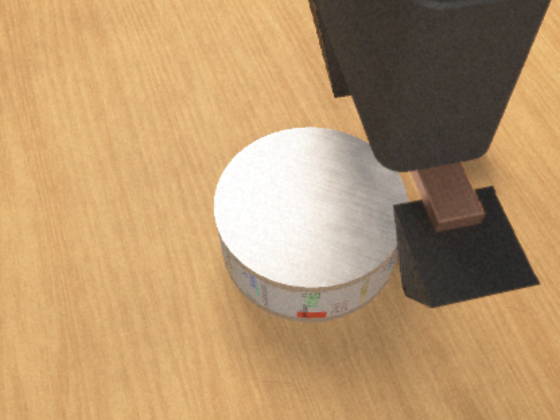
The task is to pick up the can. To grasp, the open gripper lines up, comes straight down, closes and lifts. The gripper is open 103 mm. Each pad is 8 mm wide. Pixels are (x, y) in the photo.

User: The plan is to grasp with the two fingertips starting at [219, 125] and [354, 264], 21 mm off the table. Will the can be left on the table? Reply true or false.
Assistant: true
